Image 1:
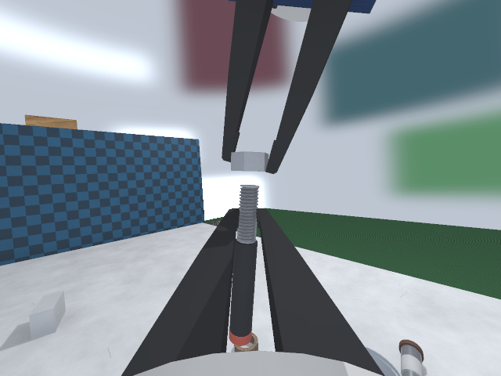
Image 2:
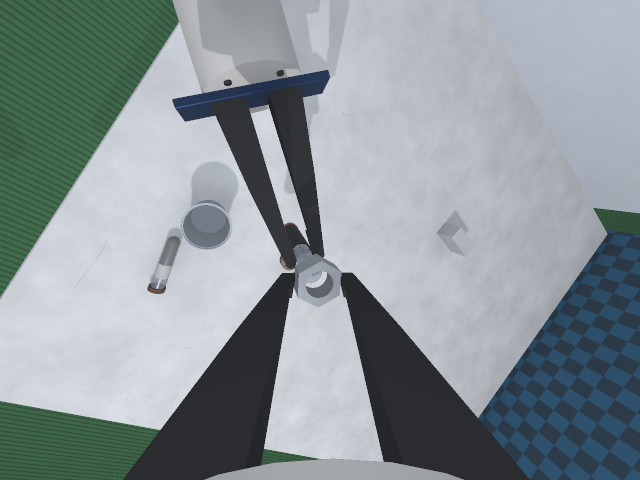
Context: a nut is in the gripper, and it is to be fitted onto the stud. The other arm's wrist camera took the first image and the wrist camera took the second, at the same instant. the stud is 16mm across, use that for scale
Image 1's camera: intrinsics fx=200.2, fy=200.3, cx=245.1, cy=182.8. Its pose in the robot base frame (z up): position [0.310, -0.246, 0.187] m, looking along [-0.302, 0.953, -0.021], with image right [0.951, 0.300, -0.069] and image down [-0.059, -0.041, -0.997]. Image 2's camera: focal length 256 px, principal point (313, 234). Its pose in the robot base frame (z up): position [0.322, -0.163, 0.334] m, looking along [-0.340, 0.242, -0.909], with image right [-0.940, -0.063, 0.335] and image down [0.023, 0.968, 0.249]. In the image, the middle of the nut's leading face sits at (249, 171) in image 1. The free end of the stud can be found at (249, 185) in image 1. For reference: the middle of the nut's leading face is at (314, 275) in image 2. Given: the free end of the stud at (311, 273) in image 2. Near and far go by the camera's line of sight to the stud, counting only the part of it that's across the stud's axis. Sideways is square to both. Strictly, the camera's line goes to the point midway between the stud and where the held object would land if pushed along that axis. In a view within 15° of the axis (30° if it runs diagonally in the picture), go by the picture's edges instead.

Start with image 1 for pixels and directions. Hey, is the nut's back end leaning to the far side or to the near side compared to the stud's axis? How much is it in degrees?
0°
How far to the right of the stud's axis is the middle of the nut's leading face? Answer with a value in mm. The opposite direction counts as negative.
-0.6
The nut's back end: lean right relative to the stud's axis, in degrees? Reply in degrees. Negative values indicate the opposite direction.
-2
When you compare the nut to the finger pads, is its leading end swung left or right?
right
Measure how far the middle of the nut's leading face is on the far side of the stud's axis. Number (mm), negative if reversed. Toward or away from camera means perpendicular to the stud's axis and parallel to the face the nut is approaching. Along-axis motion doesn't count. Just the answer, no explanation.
-2.8
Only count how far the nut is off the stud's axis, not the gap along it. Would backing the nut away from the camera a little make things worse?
No
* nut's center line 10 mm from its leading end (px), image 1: (250, 158)
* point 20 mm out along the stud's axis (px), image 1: (251, 159)
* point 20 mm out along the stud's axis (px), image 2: (317, 285)
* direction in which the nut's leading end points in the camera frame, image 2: [-0.24, -0.24, 0.94]
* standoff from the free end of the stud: 11.1 mm
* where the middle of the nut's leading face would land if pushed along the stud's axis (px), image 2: (311, 269)
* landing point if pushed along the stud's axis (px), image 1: (248, 185)
